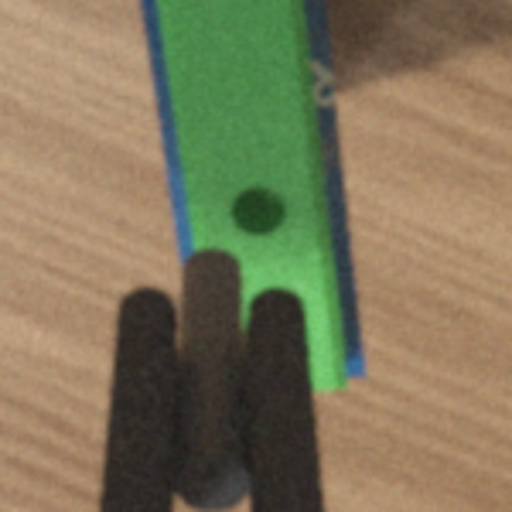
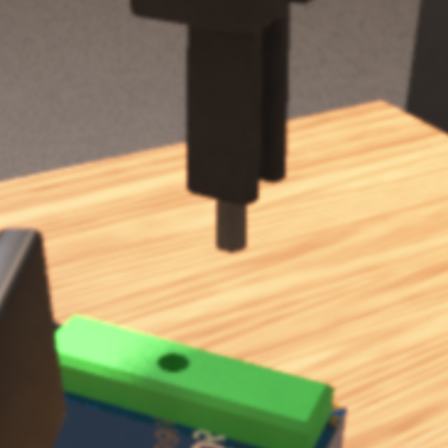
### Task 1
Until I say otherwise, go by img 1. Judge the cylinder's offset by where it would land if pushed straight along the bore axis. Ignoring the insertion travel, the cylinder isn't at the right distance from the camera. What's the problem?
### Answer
It's too close to the camera.
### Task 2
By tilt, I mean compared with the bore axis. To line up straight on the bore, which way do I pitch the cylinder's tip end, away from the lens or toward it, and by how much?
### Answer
Away from the lens, 5°
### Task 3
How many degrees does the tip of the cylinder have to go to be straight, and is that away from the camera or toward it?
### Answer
5°, away from the camera
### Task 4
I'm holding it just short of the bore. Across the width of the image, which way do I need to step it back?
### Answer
To the right.
